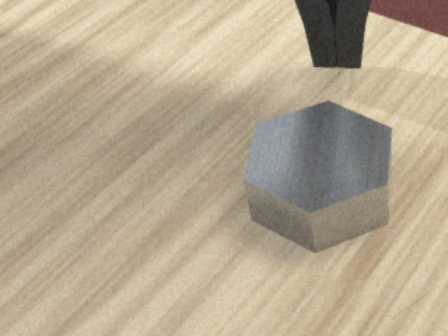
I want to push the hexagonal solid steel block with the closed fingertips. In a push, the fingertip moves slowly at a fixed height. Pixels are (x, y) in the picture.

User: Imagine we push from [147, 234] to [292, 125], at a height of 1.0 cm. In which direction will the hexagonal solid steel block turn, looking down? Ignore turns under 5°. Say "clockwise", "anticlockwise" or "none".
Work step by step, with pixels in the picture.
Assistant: In the picture, it goes mostly right.
The center of mass is at [322, 173].
The push's line passes above the center of mass.
Pushing right, above the center of mass, turns it clockwise.
Answer: clockwise
